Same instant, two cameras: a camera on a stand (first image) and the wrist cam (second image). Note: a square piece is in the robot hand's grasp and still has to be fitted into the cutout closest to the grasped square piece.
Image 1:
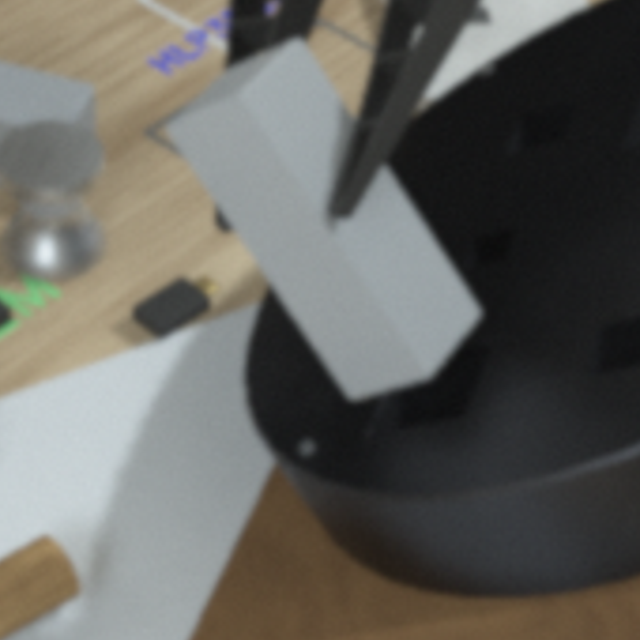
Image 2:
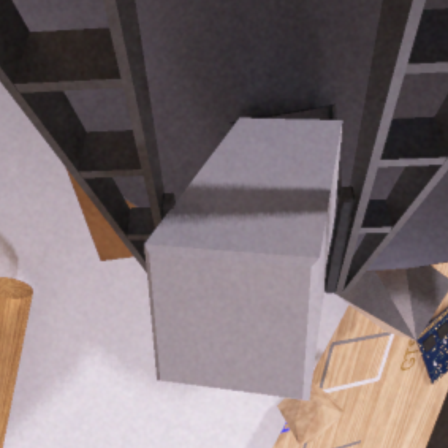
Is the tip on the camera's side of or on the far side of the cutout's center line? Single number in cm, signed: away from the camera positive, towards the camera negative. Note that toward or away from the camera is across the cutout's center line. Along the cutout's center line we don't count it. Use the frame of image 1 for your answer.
0.15
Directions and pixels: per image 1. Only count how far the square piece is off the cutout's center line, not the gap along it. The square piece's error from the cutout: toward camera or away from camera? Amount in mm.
Away from camera, 1.5 mm.
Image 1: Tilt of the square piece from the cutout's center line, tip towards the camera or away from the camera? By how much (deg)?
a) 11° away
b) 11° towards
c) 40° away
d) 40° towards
b
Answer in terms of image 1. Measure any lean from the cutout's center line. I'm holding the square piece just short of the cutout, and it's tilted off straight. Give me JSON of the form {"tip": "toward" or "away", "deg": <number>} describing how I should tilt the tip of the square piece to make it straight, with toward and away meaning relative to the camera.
{"tip": "away", "deg": 11}
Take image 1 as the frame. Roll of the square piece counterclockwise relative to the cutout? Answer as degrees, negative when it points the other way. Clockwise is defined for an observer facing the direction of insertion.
-9
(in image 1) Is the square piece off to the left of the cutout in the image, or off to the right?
It's off to the right.
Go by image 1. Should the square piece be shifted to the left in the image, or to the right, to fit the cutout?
It should be shifted to the left.
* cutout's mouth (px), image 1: (430, 386)
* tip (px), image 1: (418, 359)
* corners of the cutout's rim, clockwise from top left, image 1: (400, 360), (492, 339), (462, 414), (367, 434)
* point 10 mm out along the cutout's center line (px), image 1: (413, 360)
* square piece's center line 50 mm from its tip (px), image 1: (318, 211)
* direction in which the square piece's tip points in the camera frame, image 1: [0.53, 0.79, 0.30]
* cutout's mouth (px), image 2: (288, 161)
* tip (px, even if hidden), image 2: (288, 167)
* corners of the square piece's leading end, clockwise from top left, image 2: (244, 121), (338, 123), (331, 212), (244, 207)
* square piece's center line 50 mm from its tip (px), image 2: (263, 233)
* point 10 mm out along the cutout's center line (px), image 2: (289, 175)
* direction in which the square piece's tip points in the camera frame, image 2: [0.25, -0.49, 0.83]
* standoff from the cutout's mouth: 0.85 cm
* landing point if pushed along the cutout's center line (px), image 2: (287, 155)
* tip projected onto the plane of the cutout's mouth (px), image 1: (432, 381)
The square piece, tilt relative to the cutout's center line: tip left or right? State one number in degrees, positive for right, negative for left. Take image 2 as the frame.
8
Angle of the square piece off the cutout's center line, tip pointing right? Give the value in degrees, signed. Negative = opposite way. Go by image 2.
8
